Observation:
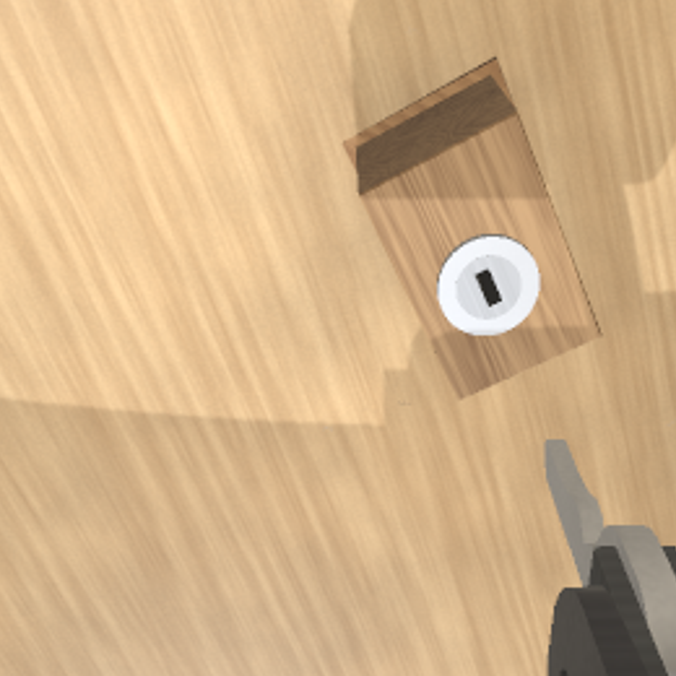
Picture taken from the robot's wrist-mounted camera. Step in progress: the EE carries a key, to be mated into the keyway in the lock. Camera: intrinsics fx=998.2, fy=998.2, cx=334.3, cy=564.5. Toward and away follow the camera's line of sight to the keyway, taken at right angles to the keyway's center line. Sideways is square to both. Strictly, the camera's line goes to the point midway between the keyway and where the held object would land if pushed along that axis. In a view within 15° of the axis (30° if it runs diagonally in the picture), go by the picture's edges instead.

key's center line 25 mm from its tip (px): (590, 544)
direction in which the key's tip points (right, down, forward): [0.00, -0.57, 0.82]
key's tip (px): (554, 445)
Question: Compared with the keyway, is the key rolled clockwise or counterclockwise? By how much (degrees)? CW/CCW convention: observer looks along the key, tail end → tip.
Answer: clockwise, 26 degrees
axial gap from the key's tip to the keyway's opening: 68.8 mm
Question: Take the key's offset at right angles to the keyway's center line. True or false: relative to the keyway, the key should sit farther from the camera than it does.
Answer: True
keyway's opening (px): (488, 287)
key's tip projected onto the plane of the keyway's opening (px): (493, 280)
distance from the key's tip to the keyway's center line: 1.7 mm
